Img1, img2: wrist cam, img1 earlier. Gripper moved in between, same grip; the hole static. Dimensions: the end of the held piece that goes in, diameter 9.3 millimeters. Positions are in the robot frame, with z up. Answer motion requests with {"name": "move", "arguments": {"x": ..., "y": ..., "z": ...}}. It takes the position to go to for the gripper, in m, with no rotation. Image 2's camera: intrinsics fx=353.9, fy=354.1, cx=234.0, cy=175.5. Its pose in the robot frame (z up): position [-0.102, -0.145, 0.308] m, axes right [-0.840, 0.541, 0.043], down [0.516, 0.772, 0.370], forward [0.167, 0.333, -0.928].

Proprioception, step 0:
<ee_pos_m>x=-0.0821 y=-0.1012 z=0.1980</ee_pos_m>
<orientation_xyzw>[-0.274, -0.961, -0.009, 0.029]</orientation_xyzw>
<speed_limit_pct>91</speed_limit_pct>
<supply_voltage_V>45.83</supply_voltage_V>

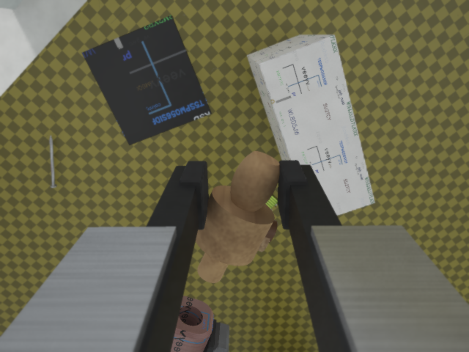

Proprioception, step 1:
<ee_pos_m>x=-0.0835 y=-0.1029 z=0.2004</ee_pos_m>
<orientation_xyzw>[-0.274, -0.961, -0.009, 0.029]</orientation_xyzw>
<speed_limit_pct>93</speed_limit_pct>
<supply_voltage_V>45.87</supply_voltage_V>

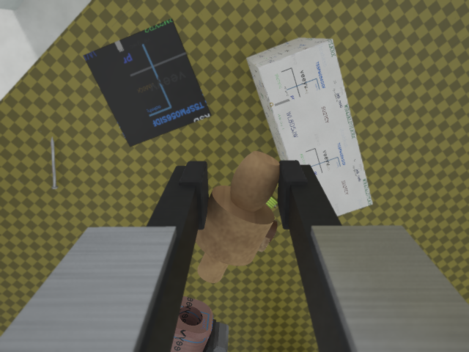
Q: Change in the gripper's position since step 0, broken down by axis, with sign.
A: x=-0.0014 y=-0.0017 z=0.0024
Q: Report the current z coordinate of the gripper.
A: 0.2004
